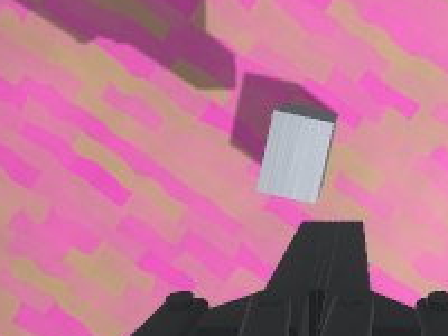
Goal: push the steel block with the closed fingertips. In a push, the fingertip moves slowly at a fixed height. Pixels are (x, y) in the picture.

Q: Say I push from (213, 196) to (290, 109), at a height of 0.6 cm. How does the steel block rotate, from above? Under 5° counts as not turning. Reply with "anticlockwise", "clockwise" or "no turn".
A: clockwise
